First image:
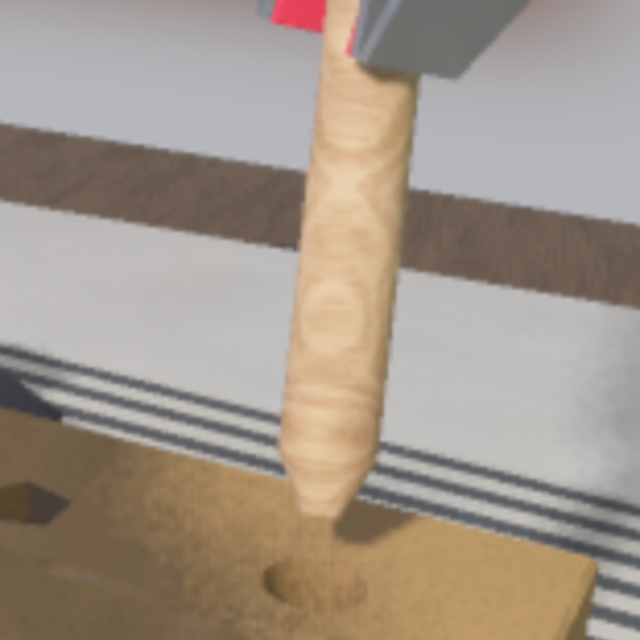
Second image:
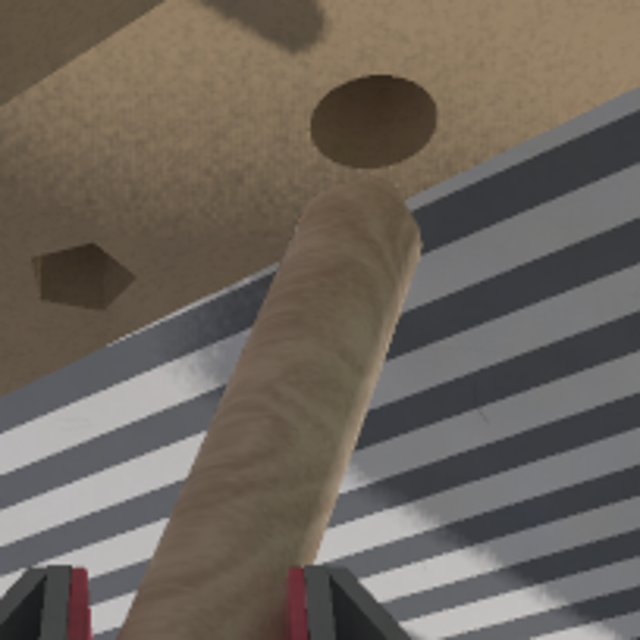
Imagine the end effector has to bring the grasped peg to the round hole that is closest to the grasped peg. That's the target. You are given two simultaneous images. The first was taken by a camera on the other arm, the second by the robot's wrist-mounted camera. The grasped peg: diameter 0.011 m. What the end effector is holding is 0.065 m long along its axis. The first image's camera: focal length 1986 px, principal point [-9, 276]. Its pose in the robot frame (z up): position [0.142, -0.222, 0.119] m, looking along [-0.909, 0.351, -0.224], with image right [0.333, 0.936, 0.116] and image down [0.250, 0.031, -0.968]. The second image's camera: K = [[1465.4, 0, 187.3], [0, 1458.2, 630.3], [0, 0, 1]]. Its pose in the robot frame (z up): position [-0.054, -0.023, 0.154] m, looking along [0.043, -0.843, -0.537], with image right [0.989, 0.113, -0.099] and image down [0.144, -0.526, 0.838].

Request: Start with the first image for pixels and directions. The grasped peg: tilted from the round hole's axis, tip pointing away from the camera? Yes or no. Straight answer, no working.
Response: no
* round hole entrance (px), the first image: [314, 584]
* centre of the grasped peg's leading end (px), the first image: [320, 514]
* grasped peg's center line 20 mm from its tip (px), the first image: [340, 332]
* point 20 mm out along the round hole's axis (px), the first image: [333, 421]
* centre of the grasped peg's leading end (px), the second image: [375, 196]
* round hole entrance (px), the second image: [373, 123]
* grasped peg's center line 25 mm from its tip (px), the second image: [306, 375]
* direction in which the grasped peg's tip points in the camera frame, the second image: [0.30, -0.75, 0.59]
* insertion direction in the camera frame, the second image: [0.00, -0.90, 0.43]
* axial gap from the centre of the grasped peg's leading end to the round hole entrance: 8.6 mm
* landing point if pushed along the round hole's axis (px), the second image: [370, 124]
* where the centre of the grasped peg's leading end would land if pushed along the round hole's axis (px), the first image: [312, 583]
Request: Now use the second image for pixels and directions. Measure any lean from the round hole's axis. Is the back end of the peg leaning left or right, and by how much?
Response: Left, 15°
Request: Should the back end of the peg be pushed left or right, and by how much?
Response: Right, 15°
